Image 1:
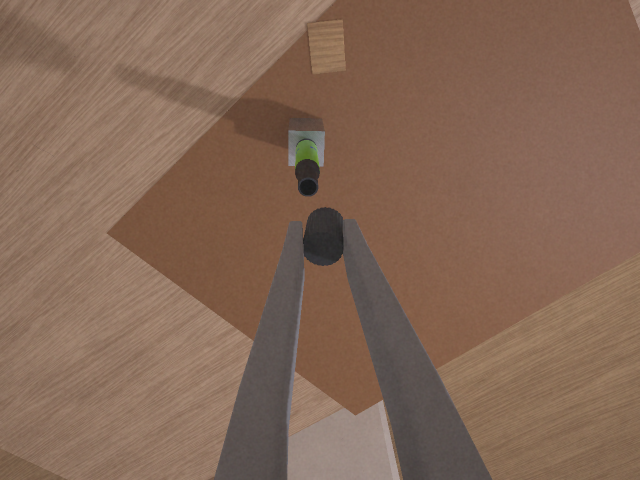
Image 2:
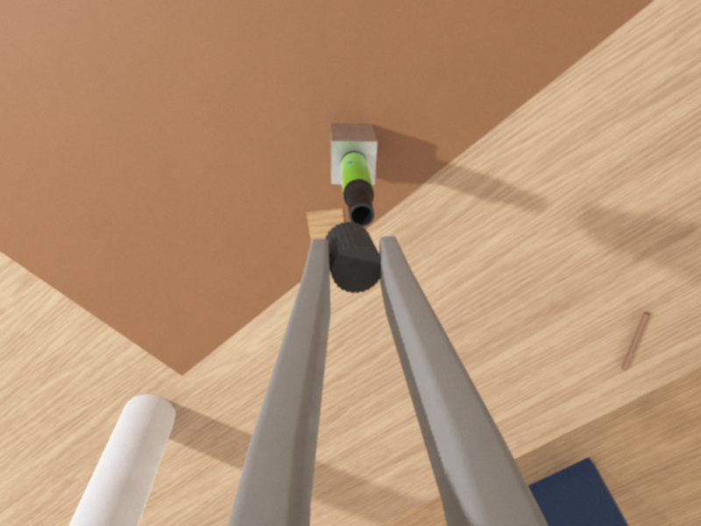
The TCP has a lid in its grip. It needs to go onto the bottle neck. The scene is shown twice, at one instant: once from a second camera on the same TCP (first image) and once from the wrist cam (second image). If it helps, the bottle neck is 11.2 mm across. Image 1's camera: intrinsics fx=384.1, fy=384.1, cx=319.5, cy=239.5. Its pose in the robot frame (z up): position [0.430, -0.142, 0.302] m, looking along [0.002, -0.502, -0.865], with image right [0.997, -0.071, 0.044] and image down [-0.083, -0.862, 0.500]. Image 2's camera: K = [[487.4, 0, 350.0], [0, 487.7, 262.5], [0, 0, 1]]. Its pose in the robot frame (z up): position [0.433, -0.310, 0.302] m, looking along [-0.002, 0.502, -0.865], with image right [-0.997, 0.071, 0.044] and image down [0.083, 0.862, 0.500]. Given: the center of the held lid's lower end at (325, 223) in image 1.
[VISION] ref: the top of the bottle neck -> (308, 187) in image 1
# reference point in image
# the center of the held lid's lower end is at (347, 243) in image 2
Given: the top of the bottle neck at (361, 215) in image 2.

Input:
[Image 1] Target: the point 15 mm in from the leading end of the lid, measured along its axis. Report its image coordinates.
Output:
(323, 241)
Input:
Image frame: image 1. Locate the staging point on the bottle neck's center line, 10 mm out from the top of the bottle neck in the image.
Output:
(308, 194)
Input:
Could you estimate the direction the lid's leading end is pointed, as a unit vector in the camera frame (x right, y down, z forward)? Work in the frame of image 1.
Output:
[0.08, -0.55, 0.83]
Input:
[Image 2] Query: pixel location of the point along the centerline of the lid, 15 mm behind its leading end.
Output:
(354, 261)
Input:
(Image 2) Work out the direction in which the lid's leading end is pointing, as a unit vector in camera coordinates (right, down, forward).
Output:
[-0.16, -0.44, 0.88]
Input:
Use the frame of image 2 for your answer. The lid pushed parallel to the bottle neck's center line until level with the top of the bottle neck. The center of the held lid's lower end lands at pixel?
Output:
(344, 206)
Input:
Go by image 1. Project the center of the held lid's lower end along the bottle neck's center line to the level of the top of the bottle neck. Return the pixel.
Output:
(322, 194)
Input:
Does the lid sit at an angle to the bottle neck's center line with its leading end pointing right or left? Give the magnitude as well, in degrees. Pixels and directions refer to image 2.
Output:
7° left
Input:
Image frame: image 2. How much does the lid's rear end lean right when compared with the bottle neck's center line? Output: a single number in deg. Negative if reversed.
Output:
+7
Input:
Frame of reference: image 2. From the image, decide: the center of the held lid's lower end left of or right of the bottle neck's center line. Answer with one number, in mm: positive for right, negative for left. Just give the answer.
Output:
-7.0
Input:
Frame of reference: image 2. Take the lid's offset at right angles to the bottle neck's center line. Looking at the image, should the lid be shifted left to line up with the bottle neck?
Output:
No
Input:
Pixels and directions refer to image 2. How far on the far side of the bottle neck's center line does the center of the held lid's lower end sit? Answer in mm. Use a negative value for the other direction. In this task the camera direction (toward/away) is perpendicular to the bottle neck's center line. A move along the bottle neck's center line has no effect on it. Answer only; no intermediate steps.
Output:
-5.1
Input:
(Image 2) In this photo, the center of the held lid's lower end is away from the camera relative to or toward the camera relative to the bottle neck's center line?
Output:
toward
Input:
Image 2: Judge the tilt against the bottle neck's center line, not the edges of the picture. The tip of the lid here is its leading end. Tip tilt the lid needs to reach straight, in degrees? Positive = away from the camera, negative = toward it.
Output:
-2°
